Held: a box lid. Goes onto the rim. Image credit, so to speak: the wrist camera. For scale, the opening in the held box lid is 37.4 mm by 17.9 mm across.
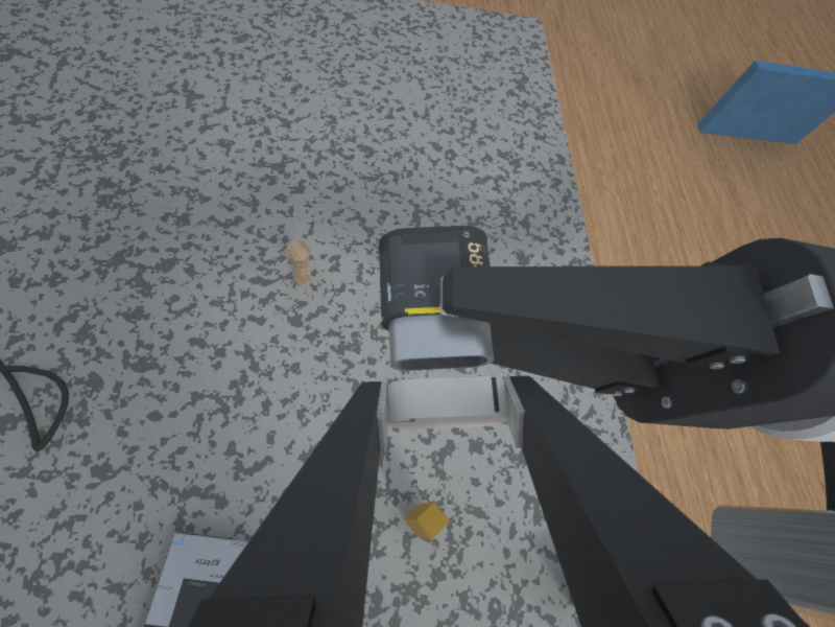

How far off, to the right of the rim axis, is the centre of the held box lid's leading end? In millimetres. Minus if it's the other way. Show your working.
Leading end at [445, 385], rim at [441, 363]
Gap along the axis ≈ 6.9 mm
Pushed straight on, it lands at [444, 365]
Its miss has a component of 2.0 px to the right
Scale that way ≈ 2.89 px/mm
Offset = 2.0 / 2.89 = 0.7 mm
Final answer: 0.7
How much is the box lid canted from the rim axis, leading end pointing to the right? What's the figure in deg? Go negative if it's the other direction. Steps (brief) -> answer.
Leading end at [445, 385]
10 mm back along its center line: [447, 414]
If it were straight, that would be at [448, 414]
The difference has a component of 0.5 px to the left
At about 2.98 px/mm, that's 0.5 / 2.98 = 0.2 mm
Its rear end leans asin(0.2 / 10) = 1° that way, so its leading end points to the right
Final answer: 1
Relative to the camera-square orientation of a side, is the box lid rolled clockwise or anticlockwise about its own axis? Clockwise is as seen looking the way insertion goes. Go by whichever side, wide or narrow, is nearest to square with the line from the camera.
Clockwise
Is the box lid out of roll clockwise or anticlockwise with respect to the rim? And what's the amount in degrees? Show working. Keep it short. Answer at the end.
Across its leading end, its midline runs from [387, 387] to [503, 382]
Matched to the rim, that would run from [387, 386] to [503, 383]
So it's rolled about 1° anticlockwise
Final answer: Anticlockwise, 1 degree
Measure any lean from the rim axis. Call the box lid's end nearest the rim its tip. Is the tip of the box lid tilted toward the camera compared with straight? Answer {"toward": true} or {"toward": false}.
{"toward": false}
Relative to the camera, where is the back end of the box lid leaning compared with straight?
Toward the camera
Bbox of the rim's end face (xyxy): [390, 355, 493, 370]
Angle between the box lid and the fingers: 48 degrees
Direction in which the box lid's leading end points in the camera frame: [-0.03, -0.91, 0.40]
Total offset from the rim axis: 3.2 mm
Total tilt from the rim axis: 2 degrees
